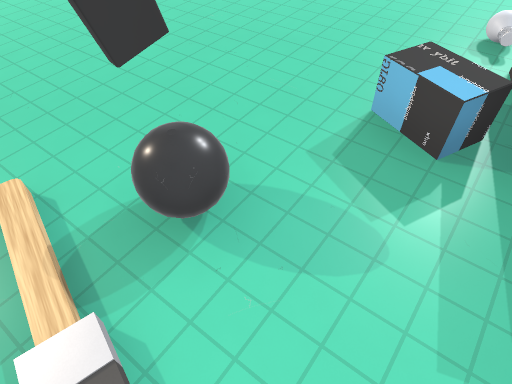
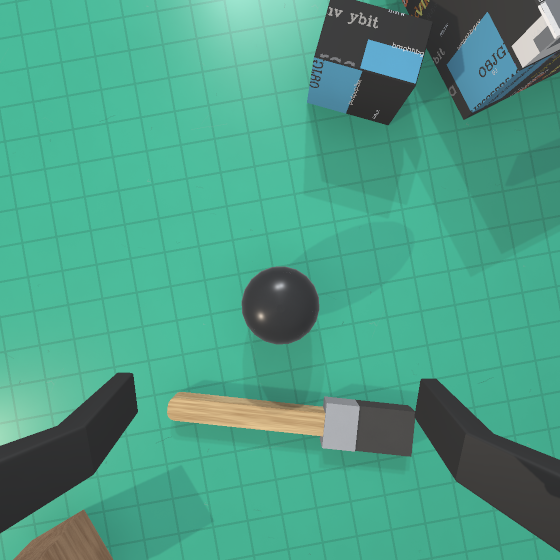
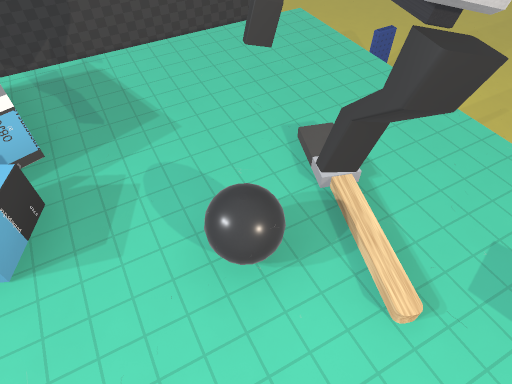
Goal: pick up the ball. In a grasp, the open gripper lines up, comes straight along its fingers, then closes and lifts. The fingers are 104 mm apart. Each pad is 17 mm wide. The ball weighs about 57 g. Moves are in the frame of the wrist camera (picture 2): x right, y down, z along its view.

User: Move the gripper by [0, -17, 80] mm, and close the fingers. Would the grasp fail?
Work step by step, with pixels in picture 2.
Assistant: Open fingertips: [199, 317] and [357, 320]
Their height above the table: 49 mm
Way in: clear.
The fingers overlap it by 6 mm from their tips.
They meet a corner or a slope.
That's too steep for friction to hold.
Answer: Yes.

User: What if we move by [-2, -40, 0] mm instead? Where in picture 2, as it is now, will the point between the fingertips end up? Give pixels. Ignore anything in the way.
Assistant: [270, 287]

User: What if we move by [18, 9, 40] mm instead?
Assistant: [313, 381]

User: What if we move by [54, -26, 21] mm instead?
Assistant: [398, 318]

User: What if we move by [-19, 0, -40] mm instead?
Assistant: [190, 469]

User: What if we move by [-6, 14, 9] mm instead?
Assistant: [262, 420]

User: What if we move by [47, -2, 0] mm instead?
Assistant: [403, 389]

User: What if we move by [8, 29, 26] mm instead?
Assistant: [295, 434]

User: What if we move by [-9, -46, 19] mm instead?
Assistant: [257, 272]
